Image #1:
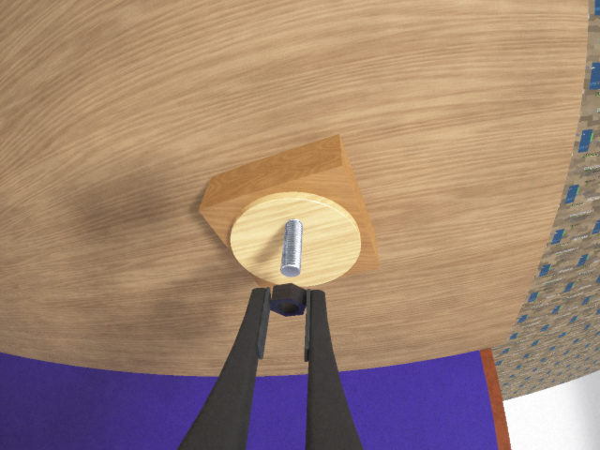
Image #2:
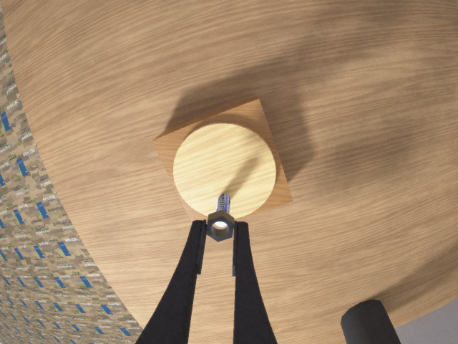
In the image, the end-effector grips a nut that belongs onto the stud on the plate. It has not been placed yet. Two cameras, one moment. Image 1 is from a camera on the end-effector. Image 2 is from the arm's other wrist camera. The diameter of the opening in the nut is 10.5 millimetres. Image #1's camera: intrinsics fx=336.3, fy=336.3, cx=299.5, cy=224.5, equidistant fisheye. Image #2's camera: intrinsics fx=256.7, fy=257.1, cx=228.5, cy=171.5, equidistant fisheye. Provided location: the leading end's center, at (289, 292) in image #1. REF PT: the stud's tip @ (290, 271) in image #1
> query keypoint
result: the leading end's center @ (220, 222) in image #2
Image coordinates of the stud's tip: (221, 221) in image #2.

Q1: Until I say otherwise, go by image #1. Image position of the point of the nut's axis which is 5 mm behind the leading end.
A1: (288, 301)

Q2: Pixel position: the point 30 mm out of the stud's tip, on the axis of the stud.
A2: (286, 326)

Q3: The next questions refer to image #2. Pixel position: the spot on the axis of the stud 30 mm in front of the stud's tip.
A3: (217, 249)

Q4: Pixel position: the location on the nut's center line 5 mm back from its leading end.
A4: (220, 226)

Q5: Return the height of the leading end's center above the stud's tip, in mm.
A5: 8.8 mm

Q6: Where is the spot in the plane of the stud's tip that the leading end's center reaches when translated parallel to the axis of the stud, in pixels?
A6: (221, 215)

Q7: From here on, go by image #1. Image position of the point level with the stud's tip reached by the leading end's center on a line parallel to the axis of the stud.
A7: (290, 277)

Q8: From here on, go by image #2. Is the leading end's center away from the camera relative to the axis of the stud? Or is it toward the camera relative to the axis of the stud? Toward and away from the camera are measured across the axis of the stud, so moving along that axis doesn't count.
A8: toward

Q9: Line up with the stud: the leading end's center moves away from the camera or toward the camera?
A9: away

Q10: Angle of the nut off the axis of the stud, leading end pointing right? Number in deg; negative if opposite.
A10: -2.1

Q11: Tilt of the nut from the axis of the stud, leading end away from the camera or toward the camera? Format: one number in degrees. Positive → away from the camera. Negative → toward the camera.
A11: 3.2
